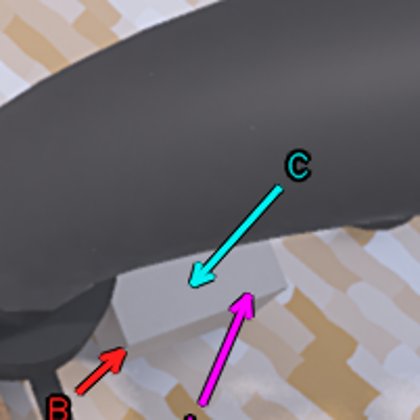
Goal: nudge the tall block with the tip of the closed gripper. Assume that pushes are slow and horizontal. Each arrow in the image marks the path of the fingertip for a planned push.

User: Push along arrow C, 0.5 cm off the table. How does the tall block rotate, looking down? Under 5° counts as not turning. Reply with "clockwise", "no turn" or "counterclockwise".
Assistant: no turn
